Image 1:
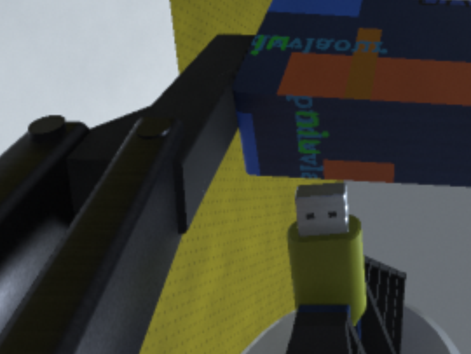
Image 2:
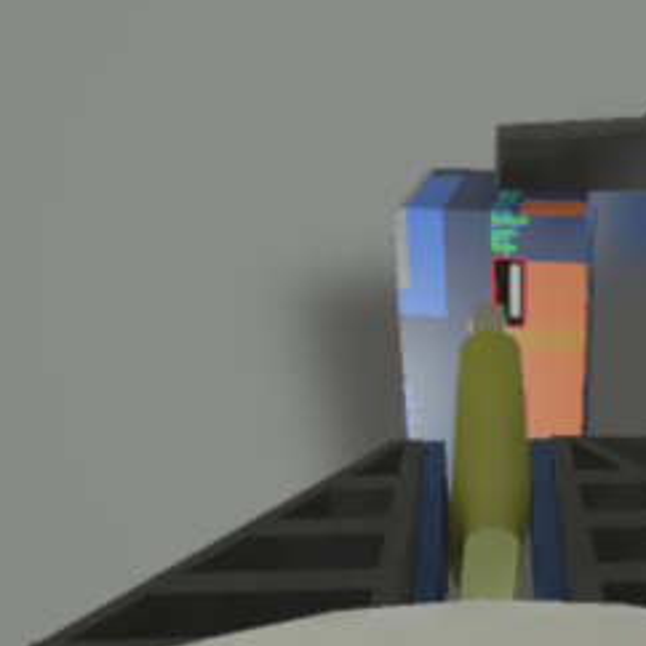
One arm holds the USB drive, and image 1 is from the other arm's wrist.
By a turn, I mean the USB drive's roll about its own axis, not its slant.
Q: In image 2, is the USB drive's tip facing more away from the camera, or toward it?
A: away

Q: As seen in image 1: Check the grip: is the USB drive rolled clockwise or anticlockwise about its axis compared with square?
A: anticlockwise
